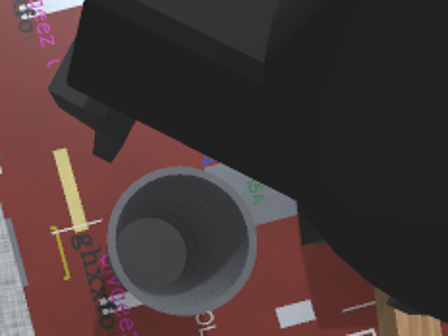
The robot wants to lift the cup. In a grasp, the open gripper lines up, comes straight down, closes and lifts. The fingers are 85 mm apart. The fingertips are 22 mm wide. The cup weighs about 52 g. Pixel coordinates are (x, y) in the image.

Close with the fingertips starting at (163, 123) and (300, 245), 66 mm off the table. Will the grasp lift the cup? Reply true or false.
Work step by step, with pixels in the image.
Way in: clear.
The fingers overlap it by 24 mm from their tips.
They meet a corner or a slope.
That's too steep for friction to hold.
Answer: false
